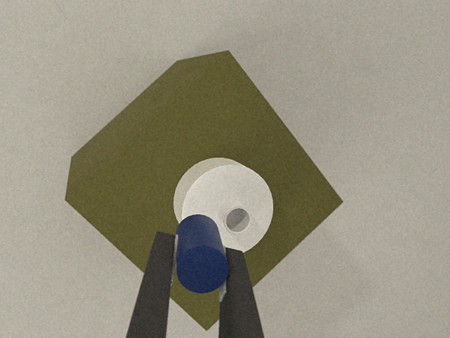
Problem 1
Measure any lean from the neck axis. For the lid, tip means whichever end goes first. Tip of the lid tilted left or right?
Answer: Right
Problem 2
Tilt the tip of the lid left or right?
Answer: Left
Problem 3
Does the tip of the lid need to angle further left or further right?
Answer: Further left
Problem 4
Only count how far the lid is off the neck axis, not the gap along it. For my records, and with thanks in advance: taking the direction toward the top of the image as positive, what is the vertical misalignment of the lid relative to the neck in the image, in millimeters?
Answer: -1.0 mm
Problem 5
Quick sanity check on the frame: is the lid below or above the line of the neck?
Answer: Below
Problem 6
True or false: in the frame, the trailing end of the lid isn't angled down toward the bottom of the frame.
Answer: False
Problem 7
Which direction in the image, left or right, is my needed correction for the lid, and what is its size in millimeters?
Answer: Right, 19.2 mm
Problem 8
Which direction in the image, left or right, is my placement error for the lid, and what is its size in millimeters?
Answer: Left, 19.2 mm
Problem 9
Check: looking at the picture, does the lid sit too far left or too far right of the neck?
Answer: Too far left
